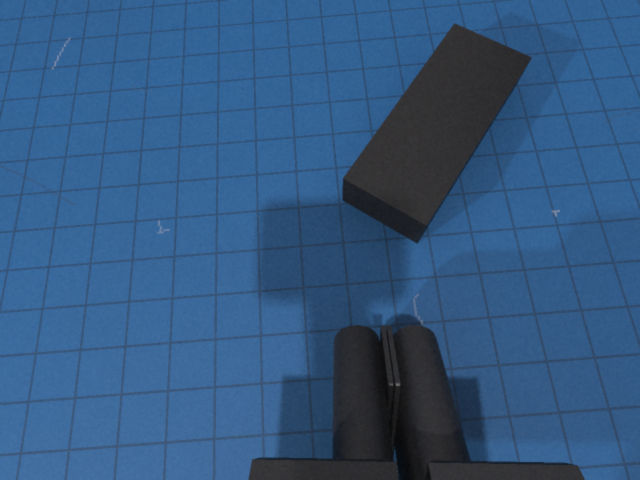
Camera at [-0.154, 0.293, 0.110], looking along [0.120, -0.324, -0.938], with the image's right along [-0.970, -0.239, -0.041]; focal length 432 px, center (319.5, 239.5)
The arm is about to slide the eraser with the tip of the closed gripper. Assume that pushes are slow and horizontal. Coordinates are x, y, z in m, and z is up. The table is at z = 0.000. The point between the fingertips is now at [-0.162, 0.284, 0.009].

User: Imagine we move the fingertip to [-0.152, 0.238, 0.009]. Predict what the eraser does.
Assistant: It slides, and turns clockwise by about 5° (seen from above).

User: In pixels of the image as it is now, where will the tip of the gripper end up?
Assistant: [378, 177]

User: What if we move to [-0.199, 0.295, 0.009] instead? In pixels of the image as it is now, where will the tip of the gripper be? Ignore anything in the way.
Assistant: [549, 464]

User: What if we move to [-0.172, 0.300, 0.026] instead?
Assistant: [430, 466]

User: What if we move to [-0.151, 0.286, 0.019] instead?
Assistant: [331, 359]
